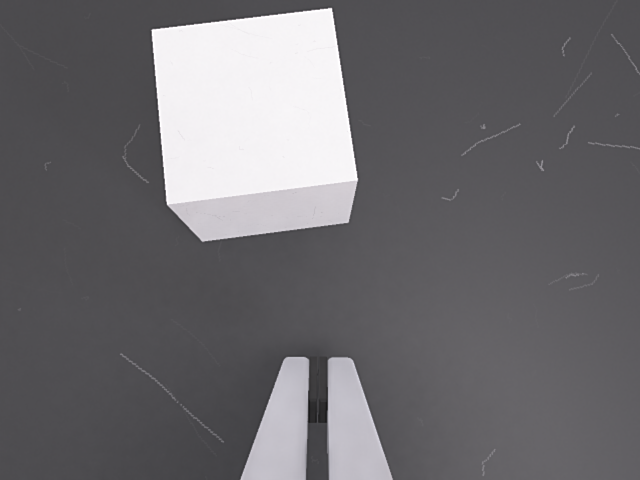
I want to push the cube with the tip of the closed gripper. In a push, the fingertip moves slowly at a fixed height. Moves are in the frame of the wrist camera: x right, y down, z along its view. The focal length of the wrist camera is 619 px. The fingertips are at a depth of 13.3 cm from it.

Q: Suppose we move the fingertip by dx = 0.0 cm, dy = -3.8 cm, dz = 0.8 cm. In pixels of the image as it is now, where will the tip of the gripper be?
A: [319, 192]

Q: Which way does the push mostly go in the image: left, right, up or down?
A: up

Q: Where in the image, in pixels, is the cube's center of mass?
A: [260, 136]

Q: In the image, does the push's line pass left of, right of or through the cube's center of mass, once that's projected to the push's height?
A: Right of it

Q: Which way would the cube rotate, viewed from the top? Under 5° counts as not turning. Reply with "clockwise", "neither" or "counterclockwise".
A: counterclockwise
